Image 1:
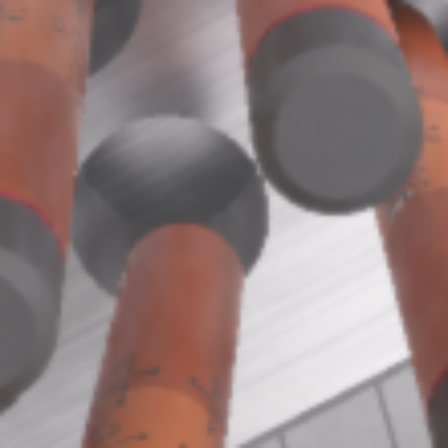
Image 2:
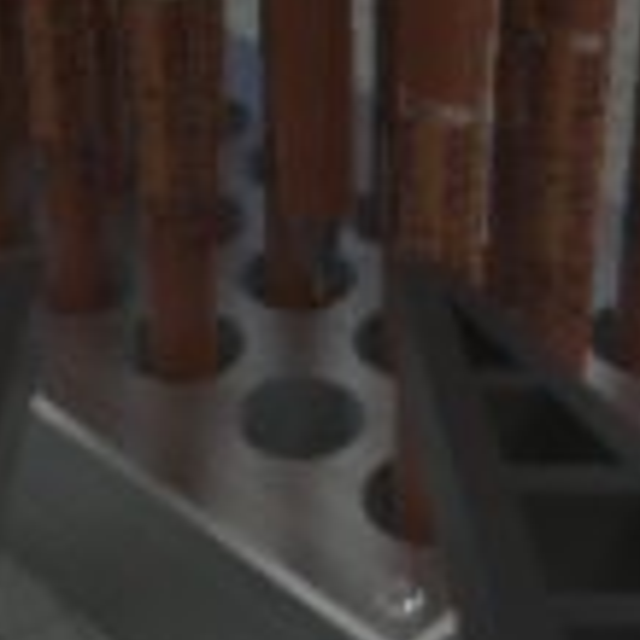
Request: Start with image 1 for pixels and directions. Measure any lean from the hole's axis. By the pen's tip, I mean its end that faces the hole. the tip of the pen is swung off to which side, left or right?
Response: right
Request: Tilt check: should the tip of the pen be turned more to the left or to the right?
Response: left
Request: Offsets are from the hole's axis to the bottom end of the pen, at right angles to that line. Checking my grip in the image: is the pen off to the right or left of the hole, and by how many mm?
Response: Right, 1 mm
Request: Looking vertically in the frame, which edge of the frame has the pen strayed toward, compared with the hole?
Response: The top edge
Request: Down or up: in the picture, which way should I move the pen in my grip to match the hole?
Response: down
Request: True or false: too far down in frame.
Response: False
